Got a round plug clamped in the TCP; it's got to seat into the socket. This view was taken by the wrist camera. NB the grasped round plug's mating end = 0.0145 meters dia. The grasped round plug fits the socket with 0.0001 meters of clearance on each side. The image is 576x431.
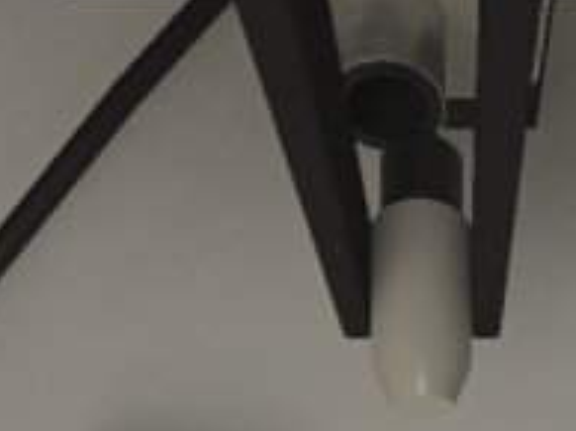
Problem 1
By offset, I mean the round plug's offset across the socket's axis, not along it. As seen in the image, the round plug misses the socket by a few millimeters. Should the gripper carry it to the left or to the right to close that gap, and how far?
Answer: To the left, 6.2 mm
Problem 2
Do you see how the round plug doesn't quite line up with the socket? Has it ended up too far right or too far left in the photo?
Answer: It's ended up too far right.
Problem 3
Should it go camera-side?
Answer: No.
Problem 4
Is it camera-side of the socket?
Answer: Yes.
